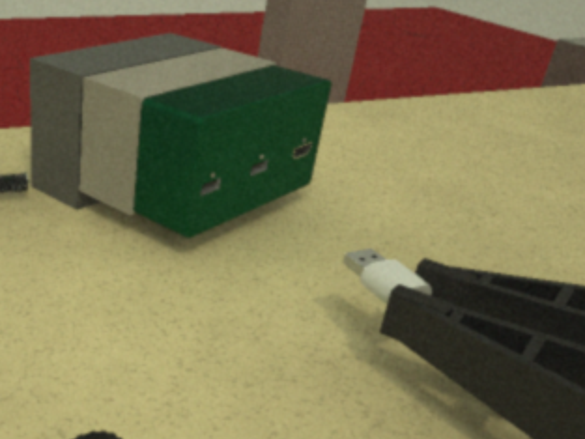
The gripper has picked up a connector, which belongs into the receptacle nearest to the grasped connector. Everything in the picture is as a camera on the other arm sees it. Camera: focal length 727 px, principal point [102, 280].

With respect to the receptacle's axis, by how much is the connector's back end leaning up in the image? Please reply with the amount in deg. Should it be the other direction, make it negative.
-11
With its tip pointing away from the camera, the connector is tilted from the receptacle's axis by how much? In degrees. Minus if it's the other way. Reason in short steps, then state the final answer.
If it were straight, the connector would be seen about 69° from end-on
It's seen about 51° from end-on
Its back end leans 69 - 51 = 18° closer to the camera, so its tip points farther from the camera
=> +18
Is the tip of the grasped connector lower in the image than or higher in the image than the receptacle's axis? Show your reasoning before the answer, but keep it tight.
Tip at [356, 255], receptacle at [210, 186]
Gap along the axis ≈ 69.3 mm
Pushed straight in, it lands at [209, 193]
Its miss has a component of 6.5 px down in the image
Scale that way ≈ 2.4 px/mm
Offset = 6.5 / 2.4 = 2.7 mm
=> Lower
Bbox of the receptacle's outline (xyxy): [200, 177, 220, 195]
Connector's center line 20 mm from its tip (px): [393, 283]
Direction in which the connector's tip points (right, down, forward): [-0.37, -0.52, 0.77]
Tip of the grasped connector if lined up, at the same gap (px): [358, 248]
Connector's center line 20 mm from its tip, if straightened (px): [408, 277]
